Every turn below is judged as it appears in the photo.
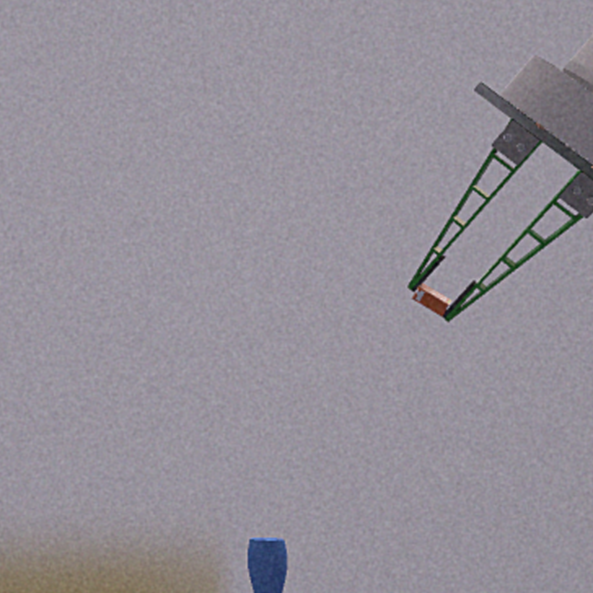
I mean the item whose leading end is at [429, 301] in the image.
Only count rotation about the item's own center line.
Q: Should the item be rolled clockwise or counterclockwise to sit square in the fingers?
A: clockwise
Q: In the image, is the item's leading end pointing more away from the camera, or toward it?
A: toward
